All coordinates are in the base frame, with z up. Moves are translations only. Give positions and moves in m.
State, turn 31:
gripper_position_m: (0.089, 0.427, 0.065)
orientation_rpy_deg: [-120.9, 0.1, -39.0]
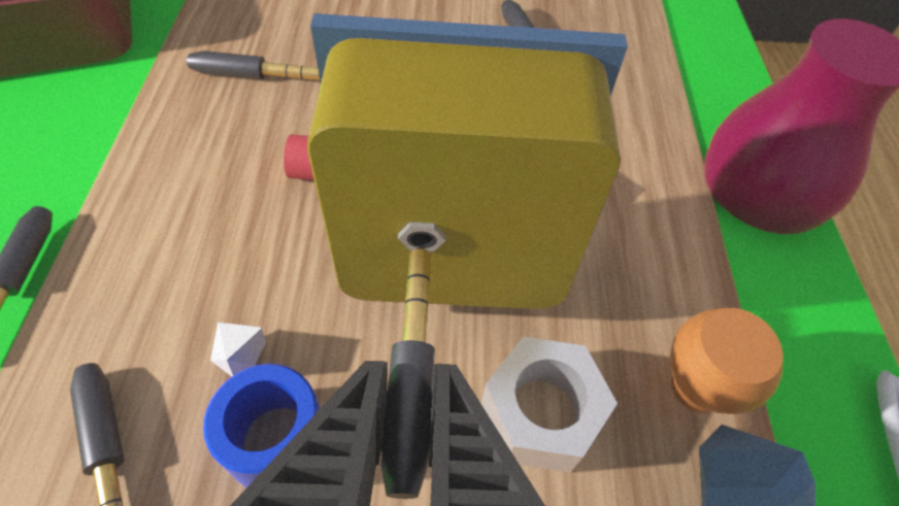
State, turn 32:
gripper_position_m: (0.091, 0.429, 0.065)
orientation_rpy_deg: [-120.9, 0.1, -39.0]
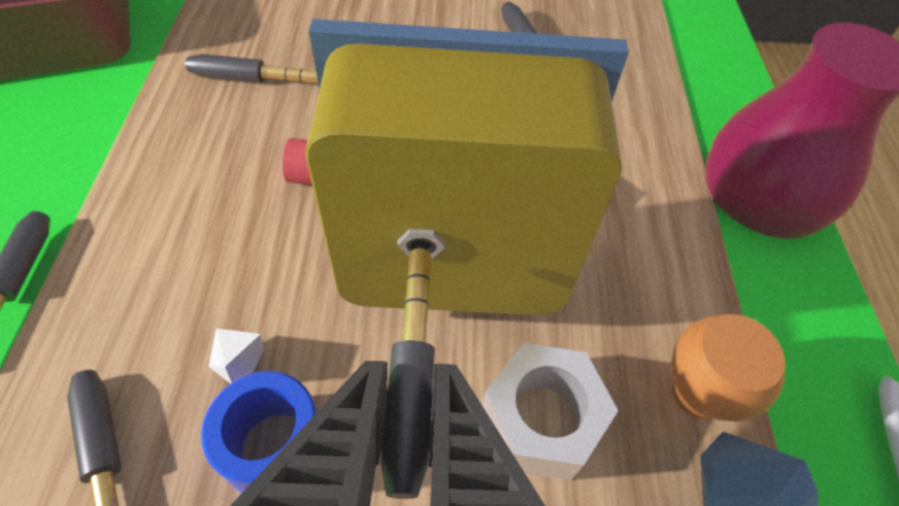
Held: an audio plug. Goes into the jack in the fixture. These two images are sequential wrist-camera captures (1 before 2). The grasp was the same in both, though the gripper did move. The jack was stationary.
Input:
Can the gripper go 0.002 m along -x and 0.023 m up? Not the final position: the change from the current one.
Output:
(-0.002, 0.000, 0.023)
